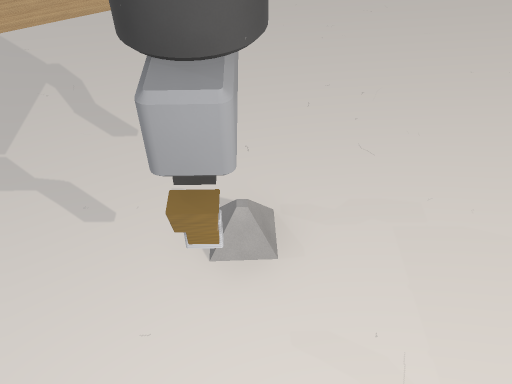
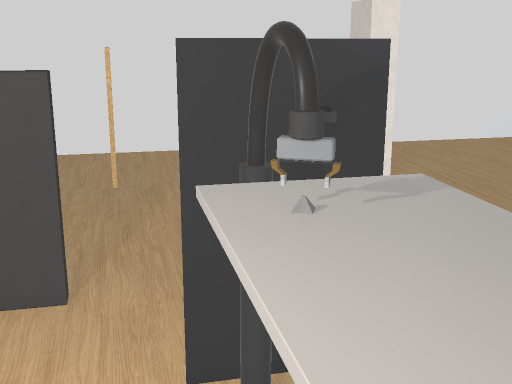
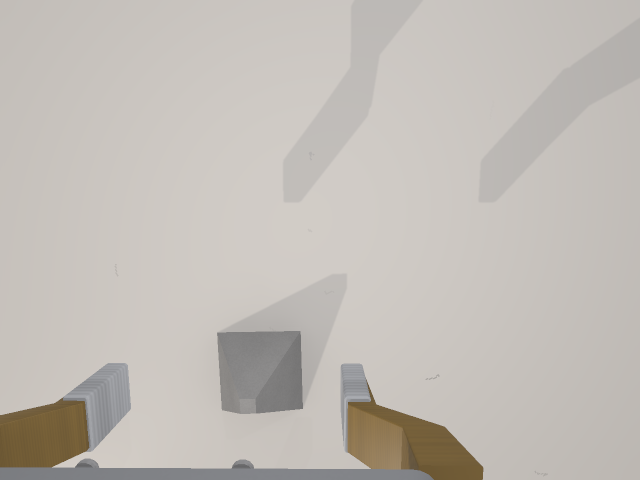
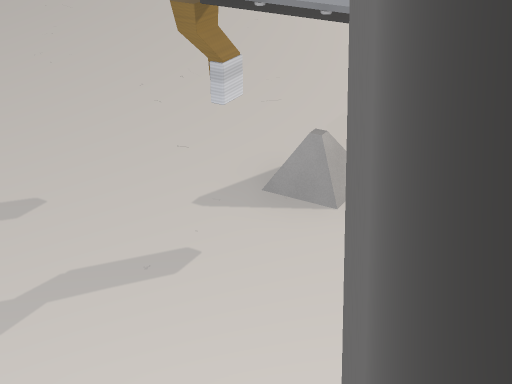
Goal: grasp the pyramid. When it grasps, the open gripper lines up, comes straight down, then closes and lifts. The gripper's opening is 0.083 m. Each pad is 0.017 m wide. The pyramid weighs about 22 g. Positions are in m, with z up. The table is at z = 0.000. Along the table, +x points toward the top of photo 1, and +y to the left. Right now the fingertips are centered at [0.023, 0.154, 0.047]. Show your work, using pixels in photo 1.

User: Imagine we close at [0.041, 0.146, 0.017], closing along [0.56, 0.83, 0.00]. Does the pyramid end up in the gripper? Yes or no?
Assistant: Open fingertips: [180, 176] and [277, 223]
Their height above the table: 0.017 m
Way in: clear.
The fingers overlap it by 0.013 m from their tips.
They meet a corner or a slope.
That's too steep for friction to hold.
Answer: No
